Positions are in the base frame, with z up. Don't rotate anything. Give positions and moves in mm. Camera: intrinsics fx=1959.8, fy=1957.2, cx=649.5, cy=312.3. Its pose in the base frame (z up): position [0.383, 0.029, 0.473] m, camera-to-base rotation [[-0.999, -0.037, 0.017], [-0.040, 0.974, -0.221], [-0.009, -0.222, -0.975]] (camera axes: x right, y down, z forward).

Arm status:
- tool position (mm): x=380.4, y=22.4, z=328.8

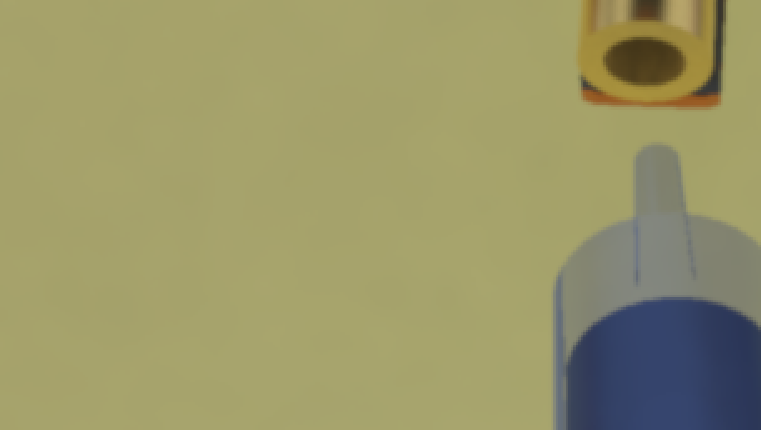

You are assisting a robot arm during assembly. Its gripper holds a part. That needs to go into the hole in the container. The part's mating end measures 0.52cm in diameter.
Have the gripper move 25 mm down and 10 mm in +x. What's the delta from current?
x=10.0, y=0.0, z=-25.0
